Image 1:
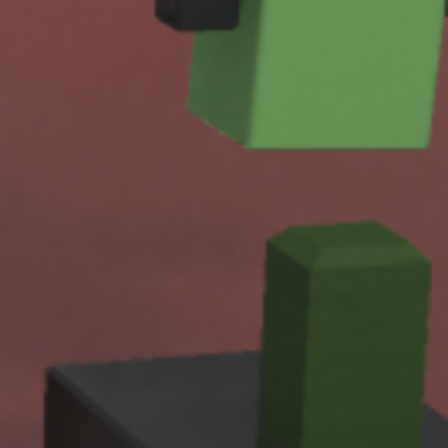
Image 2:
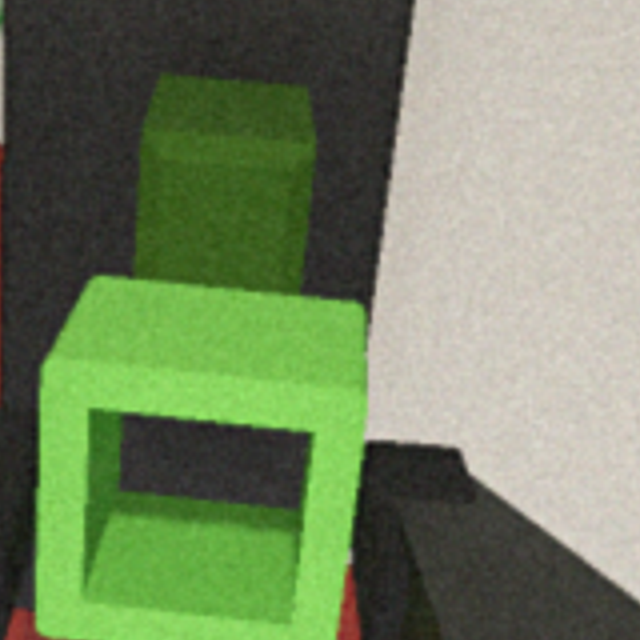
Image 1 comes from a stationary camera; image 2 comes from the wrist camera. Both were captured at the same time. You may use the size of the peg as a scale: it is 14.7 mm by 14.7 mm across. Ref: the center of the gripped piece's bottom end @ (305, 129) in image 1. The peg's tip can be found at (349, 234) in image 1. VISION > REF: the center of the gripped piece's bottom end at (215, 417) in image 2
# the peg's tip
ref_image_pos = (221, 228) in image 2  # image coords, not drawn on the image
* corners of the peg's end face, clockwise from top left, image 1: (289, 226), (375, 220), (410, 241), (322, 248)
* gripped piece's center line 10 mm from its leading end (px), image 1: (314, 44)
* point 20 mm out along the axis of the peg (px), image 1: (358, 61)
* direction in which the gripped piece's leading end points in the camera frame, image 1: [-0.04, 0.92, 0.39]
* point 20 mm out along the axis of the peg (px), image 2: (215, 304)
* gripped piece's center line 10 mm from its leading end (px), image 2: (204, 467)
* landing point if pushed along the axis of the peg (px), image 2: (218, 375)
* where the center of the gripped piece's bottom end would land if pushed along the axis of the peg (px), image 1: (301, 208)
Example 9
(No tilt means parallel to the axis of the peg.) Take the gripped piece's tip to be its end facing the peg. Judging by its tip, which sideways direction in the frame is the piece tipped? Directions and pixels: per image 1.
Left
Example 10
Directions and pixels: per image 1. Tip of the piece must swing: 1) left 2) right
2
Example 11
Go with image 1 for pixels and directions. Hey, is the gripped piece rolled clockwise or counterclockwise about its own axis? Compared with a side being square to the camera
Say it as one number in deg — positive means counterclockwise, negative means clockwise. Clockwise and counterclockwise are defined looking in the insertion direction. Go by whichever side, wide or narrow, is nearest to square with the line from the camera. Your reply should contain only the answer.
22
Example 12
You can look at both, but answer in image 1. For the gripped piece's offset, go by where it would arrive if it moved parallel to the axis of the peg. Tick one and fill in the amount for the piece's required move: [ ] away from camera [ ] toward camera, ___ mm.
Toward camera, 12 mm
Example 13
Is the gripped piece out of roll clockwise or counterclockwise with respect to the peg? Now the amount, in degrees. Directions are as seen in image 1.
0 degrees
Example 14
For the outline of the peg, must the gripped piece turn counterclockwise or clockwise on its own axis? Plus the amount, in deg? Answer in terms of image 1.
0 degrees
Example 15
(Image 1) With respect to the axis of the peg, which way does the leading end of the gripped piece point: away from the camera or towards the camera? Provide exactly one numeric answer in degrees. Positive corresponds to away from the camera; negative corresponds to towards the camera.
-1
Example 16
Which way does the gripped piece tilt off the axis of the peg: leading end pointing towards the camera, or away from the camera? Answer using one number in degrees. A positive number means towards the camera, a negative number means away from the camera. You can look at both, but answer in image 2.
0
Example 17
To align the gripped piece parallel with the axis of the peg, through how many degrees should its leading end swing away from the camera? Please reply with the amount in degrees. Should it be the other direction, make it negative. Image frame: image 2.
0
